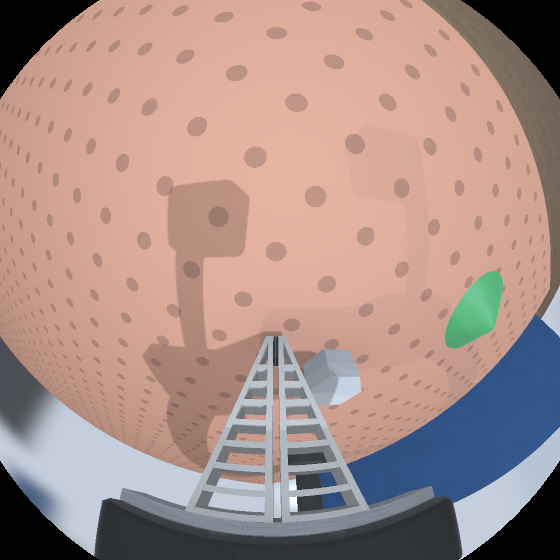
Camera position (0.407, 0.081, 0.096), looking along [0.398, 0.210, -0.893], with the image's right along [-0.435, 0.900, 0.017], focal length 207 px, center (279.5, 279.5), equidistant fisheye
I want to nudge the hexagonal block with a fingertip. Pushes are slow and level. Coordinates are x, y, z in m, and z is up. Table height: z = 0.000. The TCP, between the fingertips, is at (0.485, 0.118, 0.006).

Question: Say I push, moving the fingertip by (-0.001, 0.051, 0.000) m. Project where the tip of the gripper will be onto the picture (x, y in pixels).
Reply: (344, 360)

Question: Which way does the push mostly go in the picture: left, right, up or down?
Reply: right

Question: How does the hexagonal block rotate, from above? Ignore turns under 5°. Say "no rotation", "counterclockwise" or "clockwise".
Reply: clockwise

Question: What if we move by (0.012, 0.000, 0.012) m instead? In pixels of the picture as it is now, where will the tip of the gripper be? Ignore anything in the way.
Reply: (267, 369)

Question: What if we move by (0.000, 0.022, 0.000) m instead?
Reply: (307, 351)

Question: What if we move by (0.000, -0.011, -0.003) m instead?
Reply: (258, 332)
